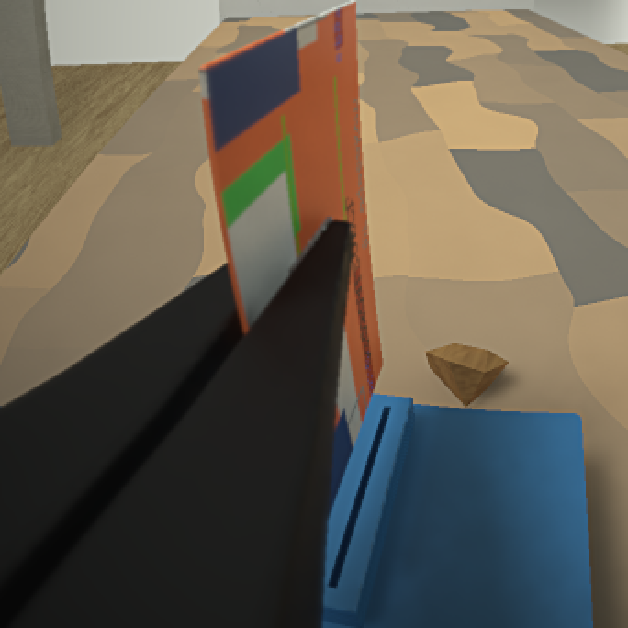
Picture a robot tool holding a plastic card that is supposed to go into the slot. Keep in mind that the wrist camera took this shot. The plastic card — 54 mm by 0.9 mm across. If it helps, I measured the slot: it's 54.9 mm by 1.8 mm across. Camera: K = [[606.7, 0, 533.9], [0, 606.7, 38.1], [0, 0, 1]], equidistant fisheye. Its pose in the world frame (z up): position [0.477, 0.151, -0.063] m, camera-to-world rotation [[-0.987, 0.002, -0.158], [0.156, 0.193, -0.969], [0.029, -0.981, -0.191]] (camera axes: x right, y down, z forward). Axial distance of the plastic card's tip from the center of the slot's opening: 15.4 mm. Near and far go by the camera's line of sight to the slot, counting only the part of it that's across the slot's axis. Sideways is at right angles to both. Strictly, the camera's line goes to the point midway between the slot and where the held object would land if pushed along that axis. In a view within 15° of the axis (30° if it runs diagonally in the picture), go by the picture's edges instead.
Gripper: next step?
It's lined up and straight, so push it straight in.
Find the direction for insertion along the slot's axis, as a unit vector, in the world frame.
[0.00, 0.00, -1.00]
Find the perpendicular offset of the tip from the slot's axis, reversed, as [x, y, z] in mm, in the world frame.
[0.0, 0.2, 0.0]
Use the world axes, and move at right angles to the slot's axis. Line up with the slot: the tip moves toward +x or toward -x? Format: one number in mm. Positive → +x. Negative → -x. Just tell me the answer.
0.0
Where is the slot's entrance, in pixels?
[362, 487]
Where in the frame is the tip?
[352, 444]
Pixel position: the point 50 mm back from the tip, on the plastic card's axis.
[316, 242]
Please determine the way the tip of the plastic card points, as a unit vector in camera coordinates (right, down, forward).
[-0.03, 0.98, 0.19]
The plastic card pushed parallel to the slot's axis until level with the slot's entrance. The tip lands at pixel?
[362, 487]
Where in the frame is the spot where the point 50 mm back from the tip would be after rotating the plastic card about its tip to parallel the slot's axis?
[316, 242]
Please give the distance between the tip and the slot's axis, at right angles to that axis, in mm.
0.2 mm
